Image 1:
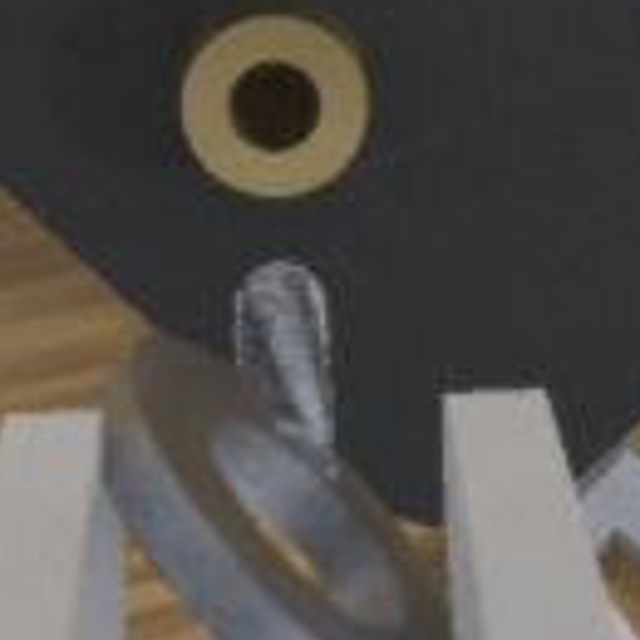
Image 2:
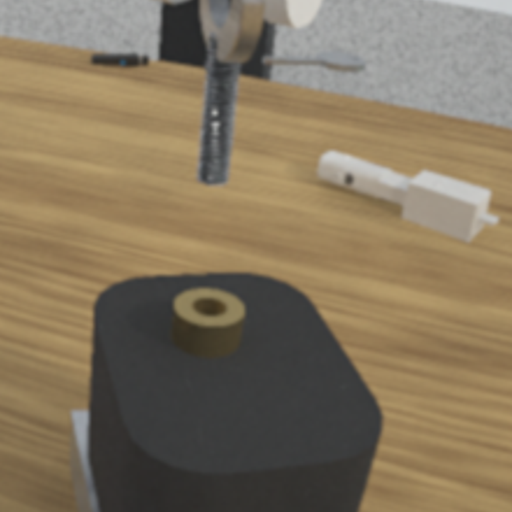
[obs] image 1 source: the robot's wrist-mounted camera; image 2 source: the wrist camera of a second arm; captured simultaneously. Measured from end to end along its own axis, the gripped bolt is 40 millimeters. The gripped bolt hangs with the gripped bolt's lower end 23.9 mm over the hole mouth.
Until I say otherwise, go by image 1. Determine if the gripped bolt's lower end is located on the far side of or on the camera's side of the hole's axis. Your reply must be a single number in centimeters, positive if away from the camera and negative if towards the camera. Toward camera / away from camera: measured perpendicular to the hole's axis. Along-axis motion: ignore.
+0.40
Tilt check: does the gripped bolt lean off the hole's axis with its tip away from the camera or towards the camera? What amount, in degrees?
0.1° away
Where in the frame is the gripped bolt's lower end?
(280, 304)
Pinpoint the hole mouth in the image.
(274, 106)
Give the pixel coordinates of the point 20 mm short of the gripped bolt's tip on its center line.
(282, 457)
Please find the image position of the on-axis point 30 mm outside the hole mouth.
(277, 273)
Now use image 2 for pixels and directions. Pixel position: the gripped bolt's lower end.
(212, 180)
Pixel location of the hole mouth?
(209, 306)
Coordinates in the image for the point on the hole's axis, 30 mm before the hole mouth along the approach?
(228, 134)
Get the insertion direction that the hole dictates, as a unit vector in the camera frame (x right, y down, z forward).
[-0.04, 0.91, 0.41]
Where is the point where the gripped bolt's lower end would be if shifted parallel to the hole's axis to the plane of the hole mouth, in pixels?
(197, 317)
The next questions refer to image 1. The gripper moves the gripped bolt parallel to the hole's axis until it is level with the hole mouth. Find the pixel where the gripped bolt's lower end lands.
(277, 168)
